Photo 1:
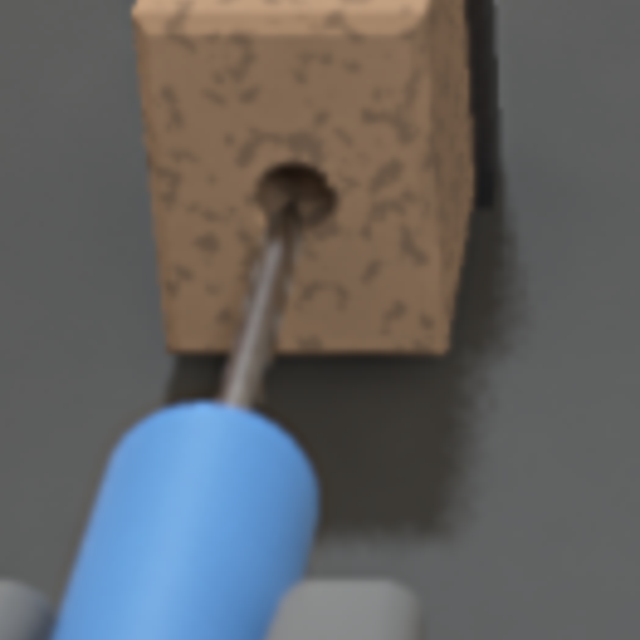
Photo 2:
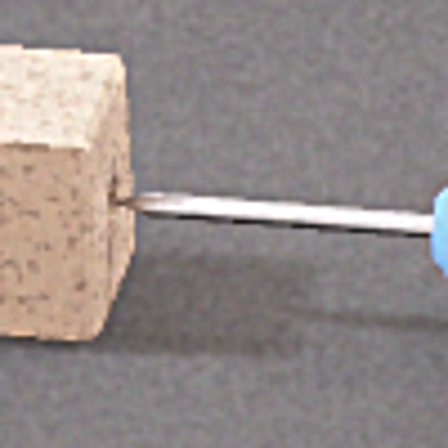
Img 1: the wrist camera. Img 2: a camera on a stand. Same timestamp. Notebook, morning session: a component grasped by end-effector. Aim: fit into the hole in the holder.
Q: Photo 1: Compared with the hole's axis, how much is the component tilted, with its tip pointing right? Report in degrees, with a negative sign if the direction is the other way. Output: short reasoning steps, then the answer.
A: Tip at (292, 202)
30 mm back along its center line: (216, 480)
If it were straight, that would be at (215, 481)
The difference has a component of 1.4 px right
At about 21.29 px/mm, that's 1.4 / 21.29 = 0.1 mm
Its tail end leans asin(0.1 / 30) = 0° that way
=> 0
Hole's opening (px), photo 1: (294, 201)
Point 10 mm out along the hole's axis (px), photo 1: (271, 285)
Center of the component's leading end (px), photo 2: (114, 201)
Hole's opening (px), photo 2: (113, 201)
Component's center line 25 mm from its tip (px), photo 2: (387, 223)
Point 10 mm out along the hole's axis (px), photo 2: (222, 209)
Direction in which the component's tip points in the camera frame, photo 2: [-0.99, -0.08, 0.08]
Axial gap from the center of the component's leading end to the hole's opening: 0.2 mm
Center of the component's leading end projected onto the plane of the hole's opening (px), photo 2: (113, 201)
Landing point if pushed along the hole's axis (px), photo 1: (293, 201)
